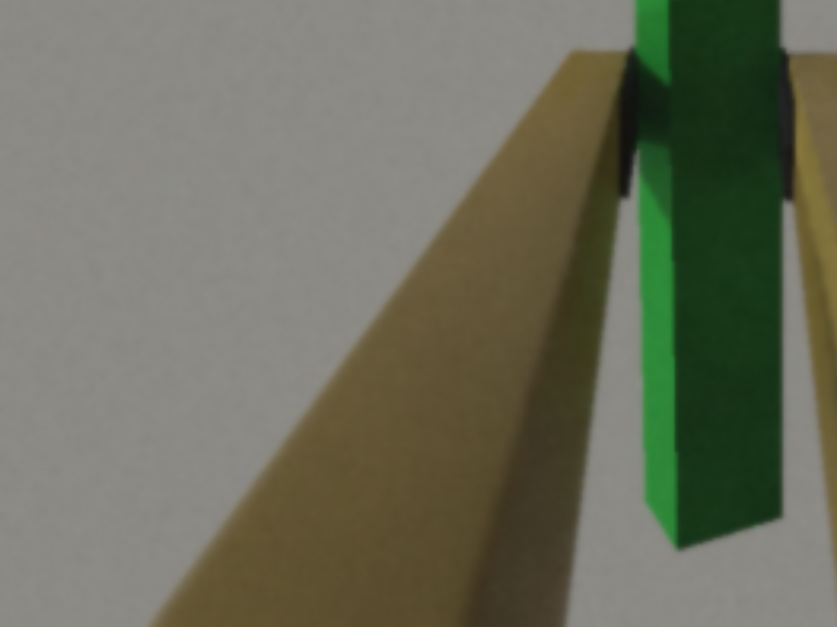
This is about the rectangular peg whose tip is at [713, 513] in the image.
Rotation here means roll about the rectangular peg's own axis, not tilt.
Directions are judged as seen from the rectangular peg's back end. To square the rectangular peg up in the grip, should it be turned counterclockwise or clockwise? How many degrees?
Clockwise, 25°

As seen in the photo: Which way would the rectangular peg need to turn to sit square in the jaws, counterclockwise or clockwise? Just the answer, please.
Clockwise
